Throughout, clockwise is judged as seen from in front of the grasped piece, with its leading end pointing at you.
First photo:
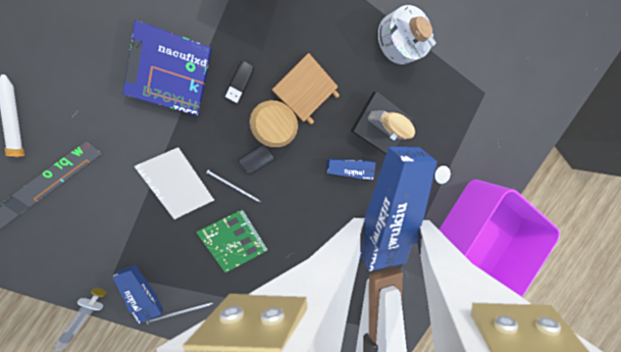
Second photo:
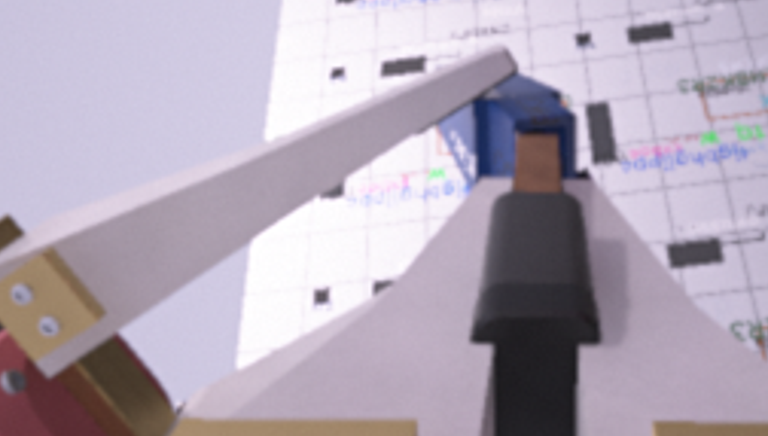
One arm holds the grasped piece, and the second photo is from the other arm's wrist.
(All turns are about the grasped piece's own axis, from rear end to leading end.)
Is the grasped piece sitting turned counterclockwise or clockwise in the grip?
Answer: clockwise
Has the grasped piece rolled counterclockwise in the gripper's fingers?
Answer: no
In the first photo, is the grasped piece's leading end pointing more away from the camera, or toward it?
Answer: away
